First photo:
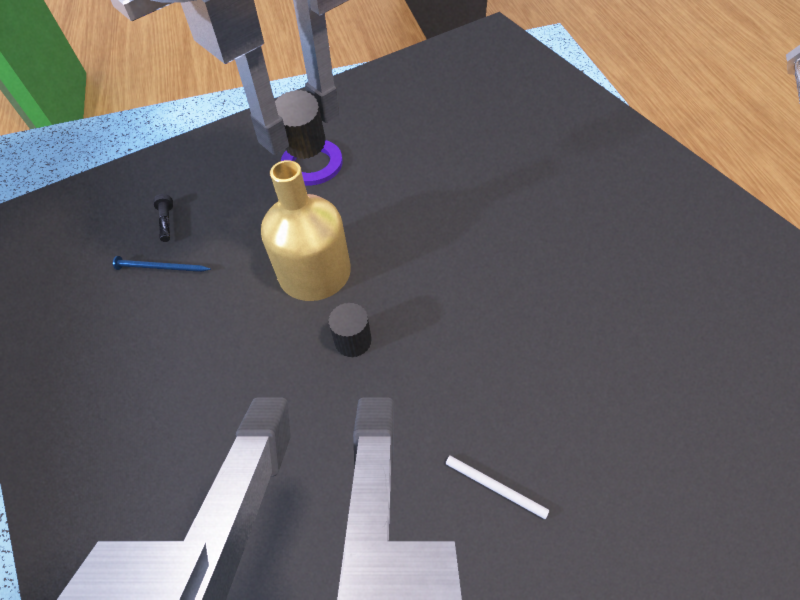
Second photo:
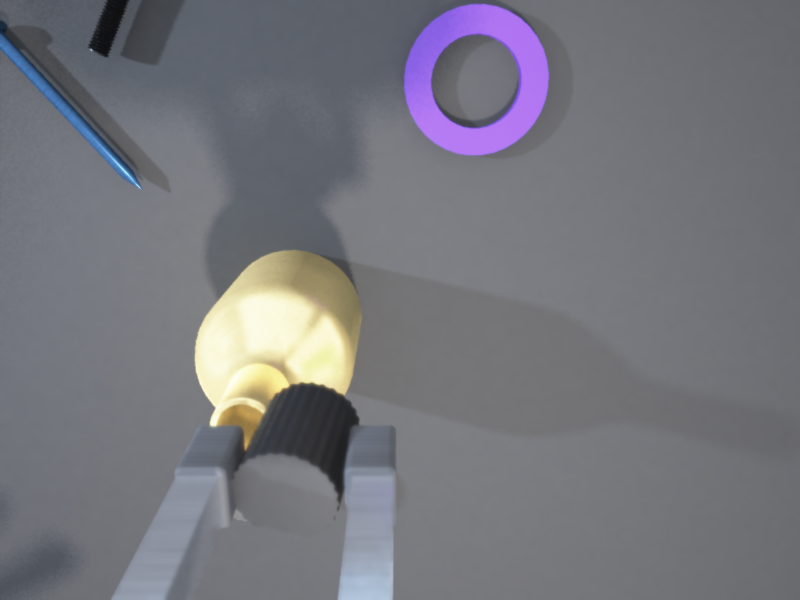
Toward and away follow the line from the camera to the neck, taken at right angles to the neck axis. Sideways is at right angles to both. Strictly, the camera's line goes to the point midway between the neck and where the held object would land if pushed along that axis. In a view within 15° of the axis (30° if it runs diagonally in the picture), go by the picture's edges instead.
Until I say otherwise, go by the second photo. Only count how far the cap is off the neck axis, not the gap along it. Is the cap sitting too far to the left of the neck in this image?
No
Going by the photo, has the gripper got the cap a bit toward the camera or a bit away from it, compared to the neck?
A bit toward the camera, 10 mm.
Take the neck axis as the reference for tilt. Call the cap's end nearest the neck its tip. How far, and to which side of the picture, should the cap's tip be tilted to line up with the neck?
3.1° to the left
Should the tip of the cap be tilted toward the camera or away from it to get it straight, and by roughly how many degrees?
Away from the camera, 11.5°
